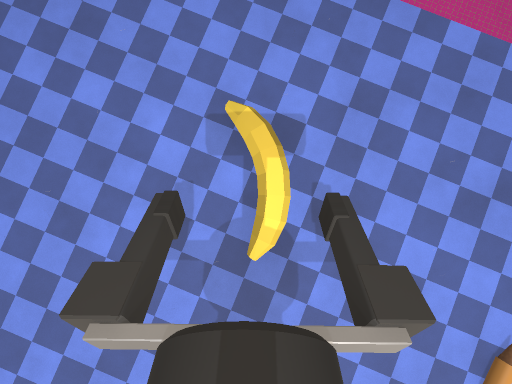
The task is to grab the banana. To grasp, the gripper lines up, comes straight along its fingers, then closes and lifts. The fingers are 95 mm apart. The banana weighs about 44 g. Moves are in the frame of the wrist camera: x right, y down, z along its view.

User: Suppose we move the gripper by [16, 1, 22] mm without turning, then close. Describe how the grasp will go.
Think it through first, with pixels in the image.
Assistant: Open fingertips: [212, 203] and [333, 204]
Their height above the table: 13 mm
Way in: clear.
The fingers overlap it by 20 mm from their tips.
Width at the pads: 26 mm
Once gripped, the pads press on it about 10° from head-on.
Weight: about 44 g
Center of mass: [264, 174]
The pads can hold that.
Answer: It's held firmly, and lifts cleanly.
